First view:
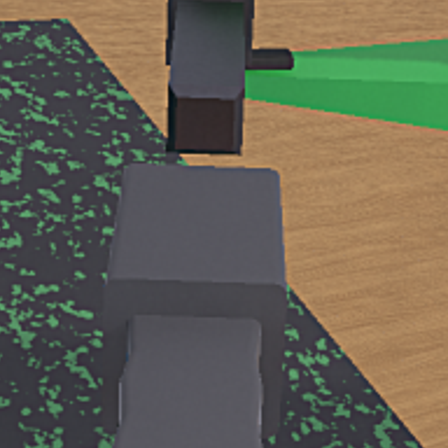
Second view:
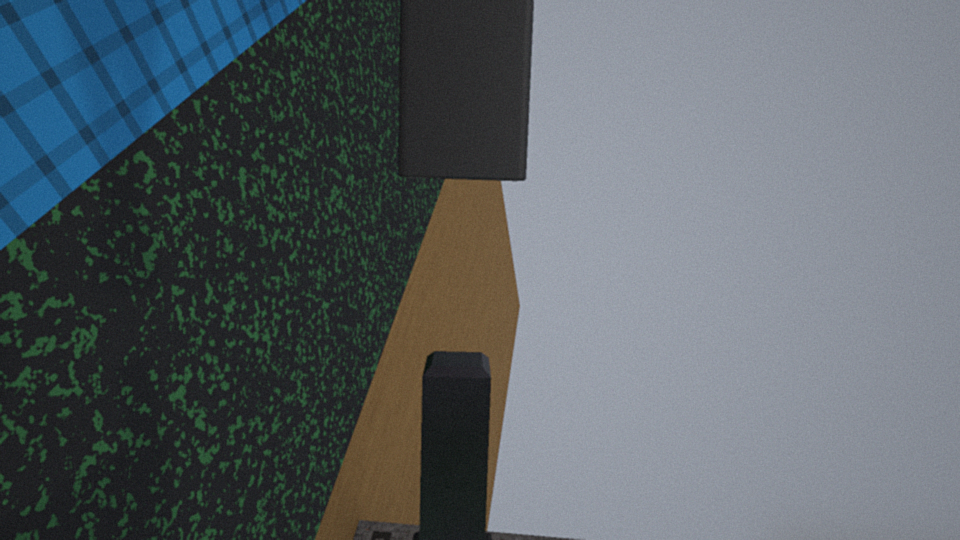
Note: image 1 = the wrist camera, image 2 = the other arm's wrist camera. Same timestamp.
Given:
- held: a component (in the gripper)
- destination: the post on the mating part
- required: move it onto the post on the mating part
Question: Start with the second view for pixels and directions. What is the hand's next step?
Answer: It's lined up and straight, so push it straight on.
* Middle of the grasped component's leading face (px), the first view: (199, 233)
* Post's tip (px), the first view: (204, 124)
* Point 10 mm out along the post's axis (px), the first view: (203, 159)
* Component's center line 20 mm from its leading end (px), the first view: (193, 339)
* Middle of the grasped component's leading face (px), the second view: (462, 179)
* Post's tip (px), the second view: (457, 358)
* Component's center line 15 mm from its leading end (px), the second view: (465, 75)
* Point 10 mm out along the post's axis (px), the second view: (459, 296)
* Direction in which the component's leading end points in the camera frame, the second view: [-0.03, 0.99, 0.15]
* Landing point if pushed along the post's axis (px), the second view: (457, 358)
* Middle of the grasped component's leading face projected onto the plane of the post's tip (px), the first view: (204, 124)
